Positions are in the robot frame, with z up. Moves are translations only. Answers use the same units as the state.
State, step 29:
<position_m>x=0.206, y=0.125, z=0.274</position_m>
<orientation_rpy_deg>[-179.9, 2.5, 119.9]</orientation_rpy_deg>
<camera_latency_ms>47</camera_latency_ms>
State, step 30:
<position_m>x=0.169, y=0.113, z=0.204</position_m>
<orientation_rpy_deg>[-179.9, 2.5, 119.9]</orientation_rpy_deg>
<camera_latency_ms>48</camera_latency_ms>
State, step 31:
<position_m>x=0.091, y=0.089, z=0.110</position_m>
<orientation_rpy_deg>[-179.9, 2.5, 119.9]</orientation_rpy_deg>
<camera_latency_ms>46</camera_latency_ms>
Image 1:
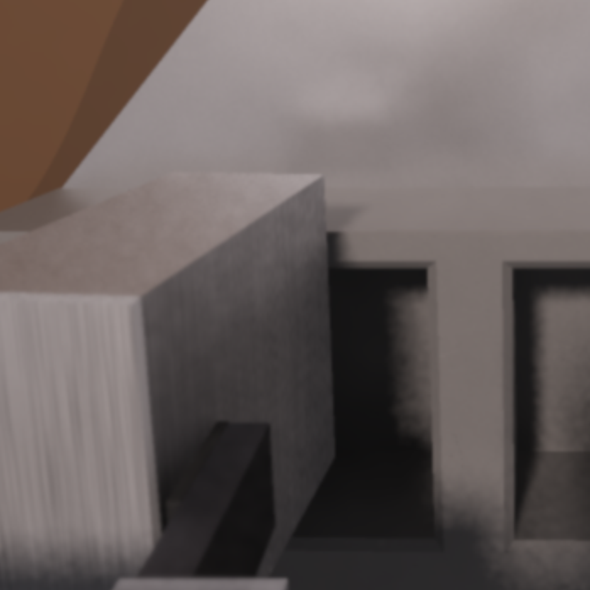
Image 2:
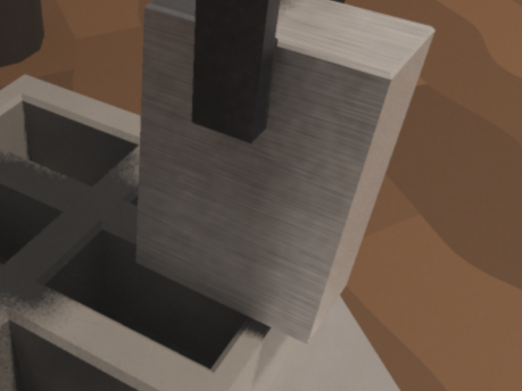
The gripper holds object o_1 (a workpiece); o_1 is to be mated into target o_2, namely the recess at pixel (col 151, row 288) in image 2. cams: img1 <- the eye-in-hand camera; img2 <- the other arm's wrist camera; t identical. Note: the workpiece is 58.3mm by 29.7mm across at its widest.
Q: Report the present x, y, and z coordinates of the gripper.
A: x=0.091, y=0.089, z=0.110

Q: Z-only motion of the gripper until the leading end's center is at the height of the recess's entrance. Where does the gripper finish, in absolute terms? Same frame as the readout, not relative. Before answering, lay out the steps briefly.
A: Now at x=0.091, y=0.089, z=0.110
Move by x=0.000, y=0.000, z=-0.002
x: 0.091 + 0.000 = 0.091
y: 0.089 + 0.000 = 0.089
z: 0.110 - 0.002 = 0.108
Answer: x=0.091, y=0.089, z=0.108

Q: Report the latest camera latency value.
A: 46 ms

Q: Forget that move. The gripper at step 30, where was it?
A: x=0.169, y=0.113, z=0.204
